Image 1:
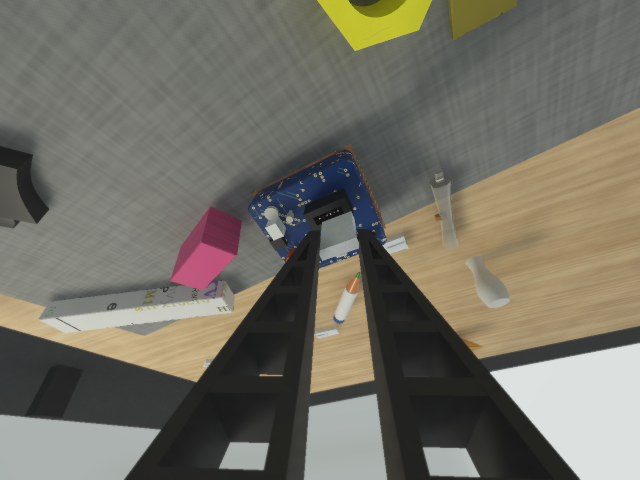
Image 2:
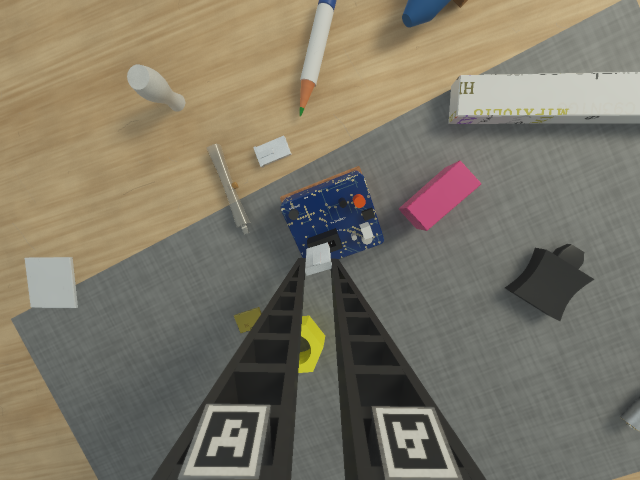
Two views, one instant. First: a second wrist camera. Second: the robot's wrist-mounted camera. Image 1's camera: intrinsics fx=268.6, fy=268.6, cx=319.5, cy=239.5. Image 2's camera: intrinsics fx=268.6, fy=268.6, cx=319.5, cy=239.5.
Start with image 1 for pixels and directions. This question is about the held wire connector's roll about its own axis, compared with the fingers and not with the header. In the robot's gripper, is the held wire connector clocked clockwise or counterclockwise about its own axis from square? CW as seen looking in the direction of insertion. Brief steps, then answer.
Across its leading end, its midline runs from (323, 225) to (352, 214)
Square in the fingers, that would run from (322, 220) to (353, 219)
So it's rolled about 21° counterclockwise
So: Counterclockwise

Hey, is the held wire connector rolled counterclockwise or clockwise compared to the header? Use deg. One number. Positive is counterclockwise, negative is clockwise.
-3
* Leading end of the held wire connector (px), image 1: (338, 220)
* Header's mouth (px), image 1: (328, 216)
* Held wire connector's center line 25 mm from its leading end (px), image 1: (338, 247)
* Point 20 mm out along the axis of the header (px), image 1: (327, 237)
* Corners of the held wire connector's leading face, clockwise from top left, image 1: (322, 222), (351, 210), (354, 218), (325, 229)
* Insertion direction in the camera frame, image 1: [0.04, -0.54, 0.84]
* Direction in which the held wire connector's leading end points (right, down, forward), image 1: [0.05, -0.49, 0.87]
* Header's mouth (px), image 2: (324, 246)
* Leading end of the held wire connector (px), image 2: (318, 248)
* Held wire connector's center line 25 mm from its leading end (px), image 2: (318, 267)
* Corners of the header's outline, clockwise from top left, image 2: (313, 247), (334, 239), (336, 245), (315, 253)
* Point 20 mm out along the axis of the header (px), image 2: (325, 259)
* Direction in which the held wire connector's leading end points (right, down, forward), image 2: [-0.01, -0.43, 0.90]
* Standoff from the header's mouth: 4.1 mm
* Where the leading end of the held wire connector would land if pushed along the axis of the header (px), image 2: (318, 245)
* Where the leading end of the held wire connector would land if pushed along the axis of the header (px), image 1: (338, 216)
